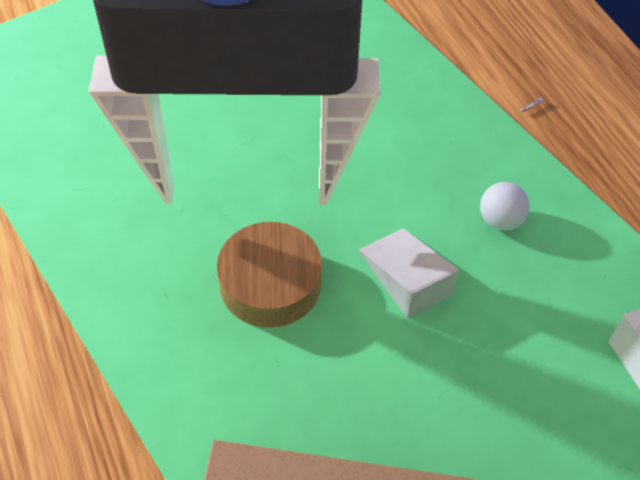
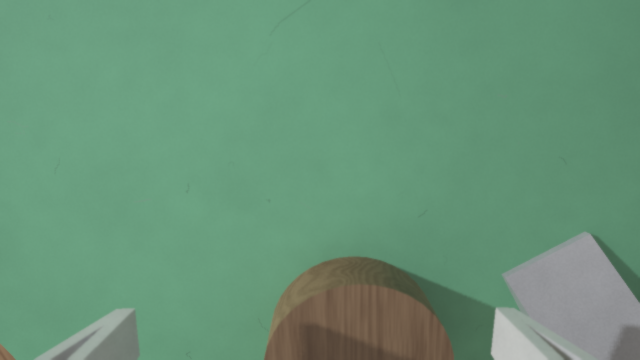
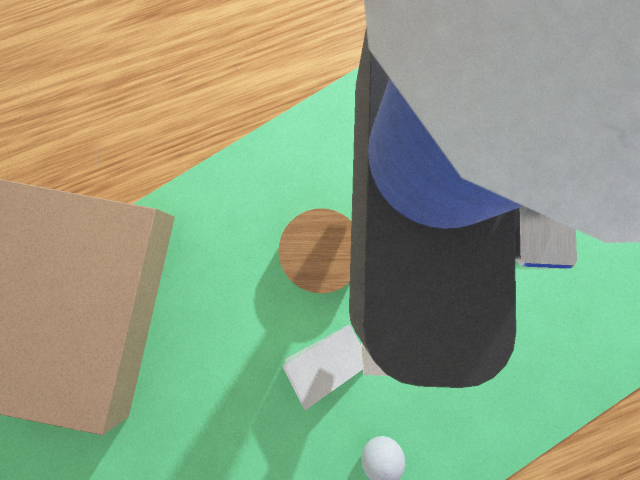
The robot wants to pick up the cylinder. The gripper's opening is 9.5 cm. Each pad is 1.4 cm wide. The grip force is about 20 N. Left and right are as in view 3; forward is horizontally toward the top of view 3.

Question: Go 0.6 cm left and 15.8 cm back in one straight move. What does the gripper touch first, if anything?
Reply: Nothing
